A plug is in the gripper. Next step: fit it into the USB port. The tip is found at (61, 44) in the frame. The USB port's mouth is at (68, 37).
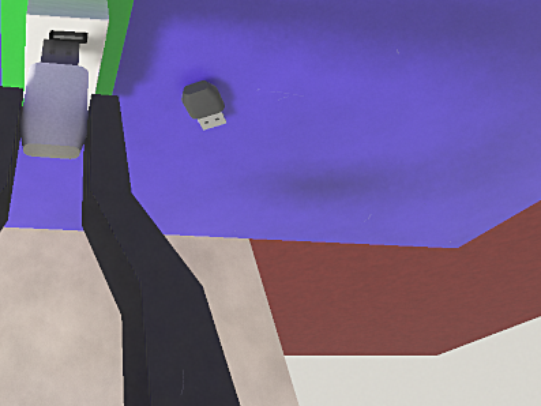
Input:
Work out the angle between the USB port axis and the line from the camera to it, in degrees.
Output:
43

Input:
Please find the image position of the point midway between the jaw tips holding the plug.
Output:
(55, 111)

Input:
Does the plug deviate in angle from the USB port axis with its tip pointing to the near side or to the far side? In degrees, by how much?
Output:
1 deg to the near side

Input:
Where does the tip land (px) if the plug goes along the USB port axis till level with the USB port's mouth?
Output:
(61, 43)

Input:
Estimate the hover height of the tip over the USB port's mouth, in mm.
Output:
0

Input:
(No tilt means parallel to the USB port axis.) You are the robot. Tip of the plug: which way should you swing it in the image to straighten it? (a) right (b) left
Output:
b

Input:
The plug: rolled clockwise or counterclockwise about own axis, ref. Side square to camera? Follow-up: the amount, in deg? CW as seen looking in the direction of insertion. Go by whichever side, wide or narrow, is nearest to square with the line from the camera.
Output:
1 deg clockwise

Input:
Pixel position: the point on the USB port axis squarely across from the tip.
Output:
(68, 38)

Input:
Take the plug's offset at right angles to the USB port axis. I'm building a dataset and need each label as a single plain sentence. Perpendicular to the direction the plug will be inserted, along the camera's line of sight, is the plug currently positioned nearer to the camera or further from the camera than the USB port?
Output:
It is positioned further from the camera.

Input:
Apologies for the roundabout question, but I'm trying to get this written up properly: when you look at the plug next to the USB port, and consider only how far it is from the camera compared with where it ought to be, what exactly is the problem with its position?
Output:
It's too far from the camera

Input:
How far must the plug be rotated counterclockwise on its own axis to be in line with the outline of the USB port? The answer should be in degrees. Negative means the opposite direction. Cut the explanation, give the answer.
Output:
0

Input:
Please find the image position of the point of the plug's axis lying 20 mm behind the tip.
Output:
(57, 91)
